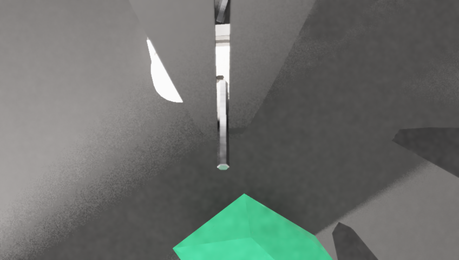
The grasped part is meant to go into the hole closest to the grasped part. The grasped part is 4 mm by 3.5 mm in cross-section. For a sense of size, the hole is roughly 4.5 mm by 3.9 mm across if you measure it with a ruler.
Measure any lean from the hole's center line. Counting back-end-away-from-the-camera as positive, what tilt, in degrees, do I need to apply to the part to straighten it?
-10 degrees
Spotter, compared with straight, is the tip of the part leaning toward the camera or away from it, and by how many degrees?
Toward the camera, 10°
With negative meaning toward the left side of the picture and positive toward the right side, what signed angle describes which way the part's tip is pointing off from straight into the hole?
+3°
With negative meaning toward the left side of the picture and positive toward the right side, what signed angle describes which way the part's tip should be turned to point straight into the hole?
-3°
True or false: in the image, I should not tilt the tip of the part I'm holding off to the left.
False
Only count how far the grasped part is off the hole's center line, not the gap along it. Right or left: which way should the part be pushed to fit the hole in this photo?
It should be pushed to the left.
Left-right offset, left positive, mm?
-0.9 mm
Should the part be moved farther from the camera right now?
Yes
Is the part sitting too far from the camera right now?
No
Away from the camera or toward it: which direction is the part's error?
Toward the camera.
